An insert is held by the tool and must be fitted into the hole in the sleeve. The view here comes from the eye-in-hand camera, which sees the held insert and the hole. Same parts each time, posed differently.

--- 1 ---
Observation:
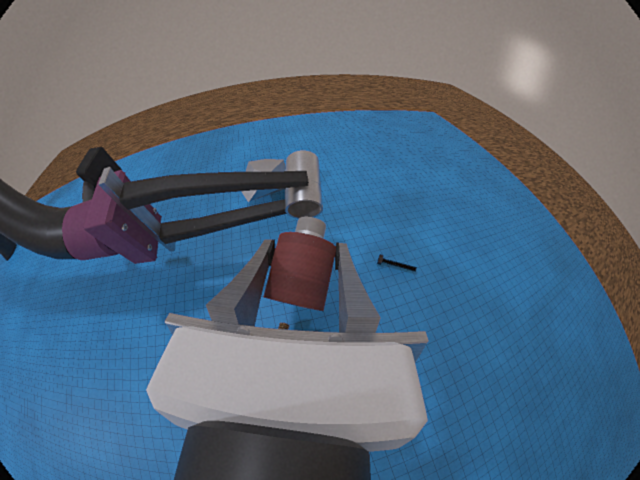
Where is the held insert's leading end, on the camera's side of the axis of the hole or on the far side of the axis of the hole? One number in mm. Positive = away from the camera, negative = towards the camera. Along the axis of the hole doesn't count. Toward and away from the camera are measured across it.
4.8

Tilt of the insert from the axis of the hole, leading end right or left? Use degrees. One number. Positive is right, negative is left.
16

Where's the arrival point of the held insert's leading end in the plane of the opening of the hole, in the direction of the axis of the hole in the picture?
(311, 213)

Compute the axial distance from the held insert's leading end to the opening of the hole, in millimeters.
6.9

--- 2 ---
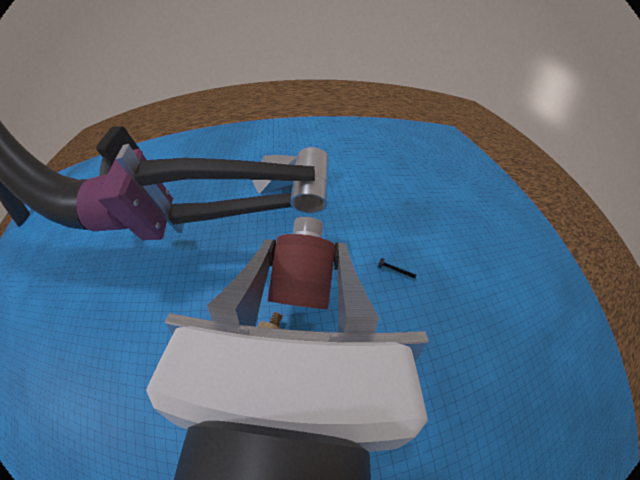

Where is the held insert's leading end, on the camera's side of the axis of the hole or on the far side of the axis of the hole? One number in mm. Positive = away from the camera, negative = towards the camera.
2.3

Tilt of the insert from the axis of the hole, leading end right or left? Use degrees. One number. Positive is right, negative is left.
3

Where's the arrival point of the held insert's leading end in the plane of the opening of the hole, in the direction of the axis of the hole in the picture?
(310, 206)

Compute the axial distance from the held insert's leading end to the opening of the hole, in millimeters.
12.3
